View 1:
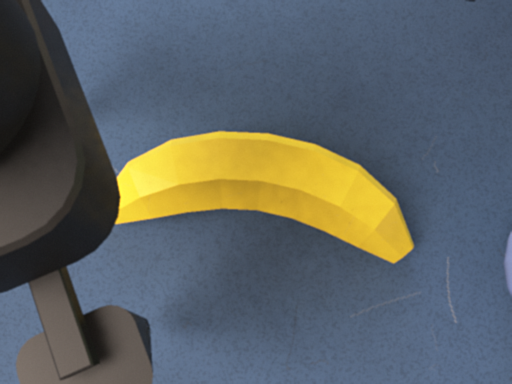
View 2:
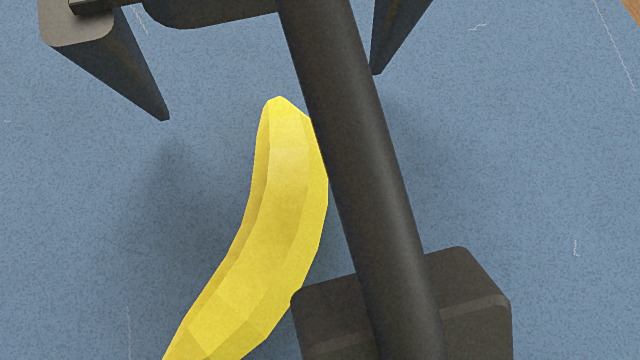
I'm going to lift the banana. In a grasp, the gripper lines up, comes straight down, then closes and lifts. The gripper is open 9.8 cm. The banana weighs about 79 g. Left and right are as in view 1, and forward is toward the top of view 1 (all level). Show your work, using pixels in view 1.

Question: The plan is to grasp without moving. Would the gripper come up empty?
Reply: Open fingertips: (61, 112) and (138, 320)
Their height above the table: 1.4 cm
Way in: clear.
Between the pads: nothing. They close 0.3 cm short of it.
Answer: Yes
